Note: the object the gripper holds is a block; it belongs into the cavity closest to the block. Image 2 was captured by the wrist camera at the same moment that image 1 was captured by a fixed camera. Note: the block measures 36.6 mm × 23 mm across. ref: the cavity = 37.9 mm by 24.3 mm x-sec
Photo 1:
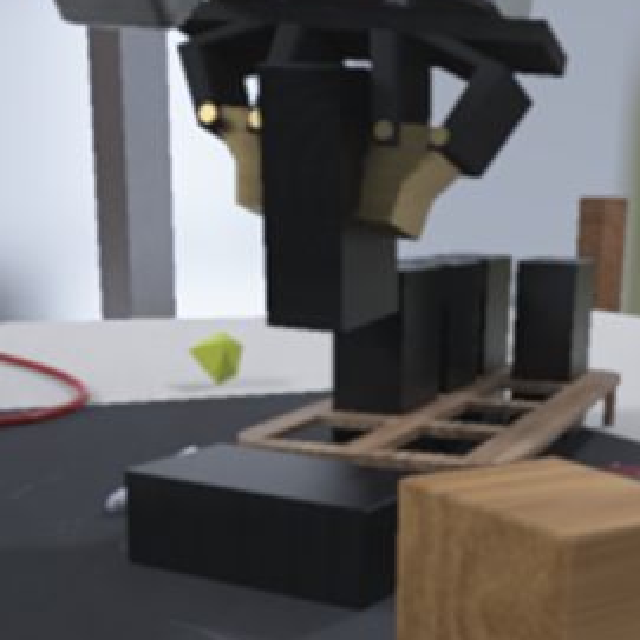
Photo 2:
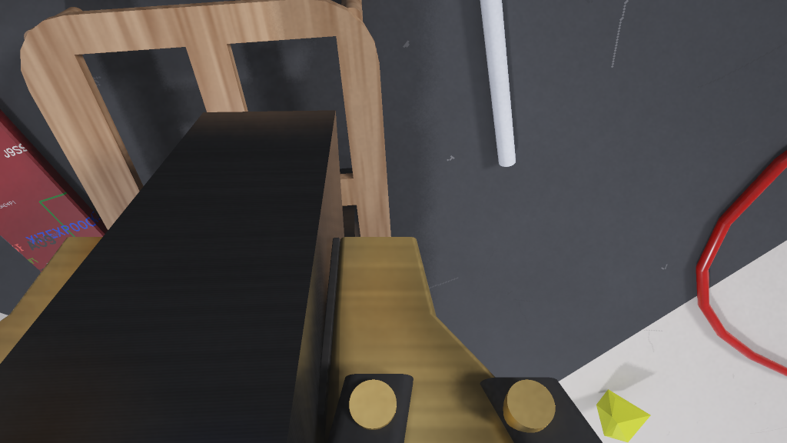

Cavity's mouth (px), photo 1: [330, 430]
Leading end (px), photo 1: [334, 319]
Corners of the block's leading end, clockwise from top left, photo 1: [269, 327], [327, 306], [394, 313], [341, 334]
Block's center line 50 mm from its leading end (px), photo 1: [331, 131]
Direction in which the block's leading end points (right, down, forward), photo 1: [-0.02, 0.93, 0.36]
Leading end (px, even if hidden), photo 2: [283, 198]
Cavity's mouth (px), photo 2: [296, 118]
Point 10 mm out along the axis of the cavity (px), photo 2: [292, 137]
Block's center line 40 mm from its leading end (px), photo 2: [237, 361]
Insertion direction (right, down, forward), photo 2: [-0.07, -0.62, 0.78]
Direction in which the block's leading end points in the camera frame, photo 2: [-0.05, -0.56, 0.83]
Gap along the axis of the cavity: 31.0 mm
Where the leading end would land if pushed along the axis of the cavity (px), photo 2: [297, 126]
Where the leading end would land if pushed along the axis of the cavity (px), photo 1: [333, 428]
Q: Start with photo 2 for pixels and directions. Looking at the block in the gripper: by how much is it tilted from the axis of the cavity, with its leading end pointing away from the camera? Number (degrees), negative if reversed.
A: +4.3
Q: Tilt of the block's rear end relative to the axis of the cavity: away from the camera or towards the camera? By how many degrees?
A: Towards, 4.3°
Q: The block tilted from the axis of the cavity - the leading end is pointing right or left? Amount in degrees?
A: Right, 2.5°
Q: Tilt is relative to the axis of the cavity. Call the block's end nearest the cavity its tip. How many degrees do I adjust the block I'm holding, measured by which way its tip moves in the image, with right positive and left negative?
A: -2.5°
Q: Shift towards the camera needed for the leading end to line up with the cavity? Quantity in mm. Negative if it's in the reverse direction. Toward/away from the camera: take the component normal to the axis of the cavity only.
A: +2.2
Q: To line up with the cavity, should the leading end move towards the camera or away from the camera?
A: Towards
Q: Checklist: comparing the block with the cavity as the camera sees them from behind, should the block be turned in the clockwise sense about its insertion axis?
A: No
